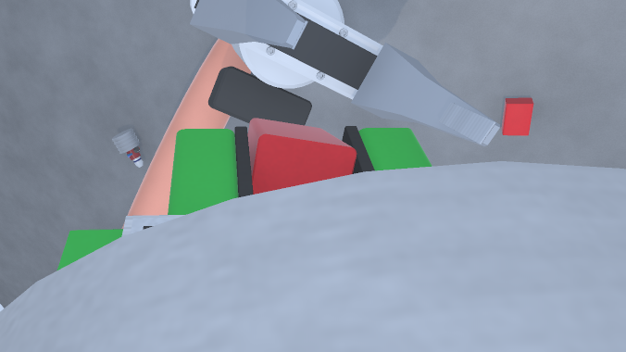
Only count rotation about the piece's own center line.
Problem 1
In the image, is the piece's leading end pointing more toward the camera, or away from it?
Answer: away
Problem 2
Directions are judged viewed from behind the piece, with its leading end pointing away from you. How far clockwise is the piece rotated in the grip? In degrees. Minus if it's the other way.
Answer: 9
